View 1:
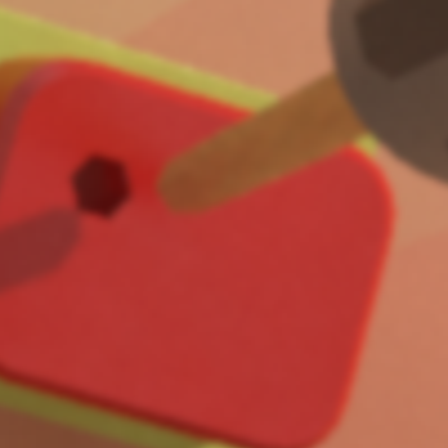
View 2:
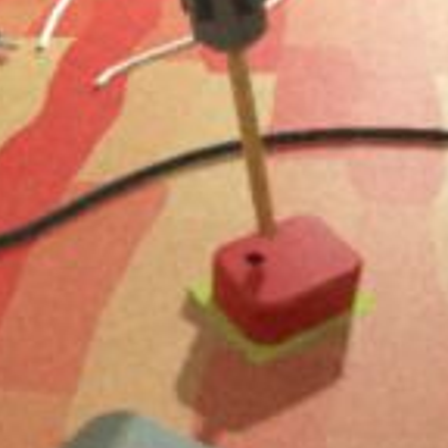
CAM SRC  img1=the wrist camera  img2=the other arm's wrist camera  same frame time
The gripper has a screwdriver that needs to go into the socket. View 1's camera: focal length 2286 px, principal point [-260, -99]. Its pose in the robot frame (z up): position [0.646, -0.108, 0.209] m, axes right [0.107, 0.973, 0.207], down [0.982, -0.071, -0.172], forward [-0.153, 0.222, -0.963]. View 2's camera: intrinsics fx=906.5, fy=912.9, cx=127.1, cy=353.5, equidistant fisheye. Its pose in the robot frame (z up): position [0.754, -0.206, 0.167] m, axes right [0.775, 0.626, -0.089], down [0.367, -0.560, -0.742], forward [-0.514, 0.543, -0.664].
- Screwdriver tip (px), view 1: [183, 187]
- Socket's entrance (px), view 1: [100, 186]
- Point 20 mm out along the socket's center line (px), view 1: [183, 203]
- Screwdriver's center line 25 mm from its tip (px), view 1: [278, 139]
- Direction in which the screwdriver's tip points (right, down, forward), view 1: [-0.10, 0.27, 0.96]
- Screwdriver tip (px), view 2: [267, 235]
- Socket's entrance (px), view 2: [254, 258]
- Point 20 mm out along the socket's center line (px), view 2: [259, 201]
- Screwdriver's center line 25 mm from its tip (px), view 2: [254, 159]
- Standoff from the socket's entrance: 4.3 mm
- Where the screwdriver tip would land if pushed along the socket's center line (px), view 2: [266, 247]
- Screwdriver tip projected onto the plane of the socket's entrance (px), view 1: [165, 184]

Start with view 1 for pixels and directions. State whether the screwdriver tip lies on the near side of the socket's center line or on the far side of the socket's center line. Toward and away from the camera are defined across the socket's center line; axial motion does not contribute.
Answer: Far side

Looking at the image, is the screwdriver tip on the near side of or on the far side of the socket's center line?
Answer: Far side

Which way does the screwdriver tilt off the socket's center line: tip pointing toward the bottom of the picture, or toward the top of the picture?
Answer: Down

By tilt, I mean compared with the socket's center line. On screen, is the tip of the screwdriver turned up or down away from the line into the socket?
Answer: down

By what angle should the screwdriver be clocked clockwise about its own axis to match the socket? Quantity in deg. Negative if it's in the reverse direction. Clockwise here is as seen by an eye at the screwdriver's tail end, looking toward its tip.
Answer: 18

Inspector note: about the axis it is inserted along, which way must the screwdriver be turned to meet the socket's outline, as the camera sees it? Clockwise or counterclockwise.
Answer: clockwise

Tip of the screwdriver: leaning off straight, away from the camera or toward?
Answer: Away

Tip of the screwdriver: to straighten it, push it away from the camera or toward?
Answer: Toward

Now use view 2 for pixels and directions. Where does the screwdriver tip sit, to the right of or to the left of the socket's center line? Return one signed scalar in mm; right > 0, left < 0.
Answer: 3.2
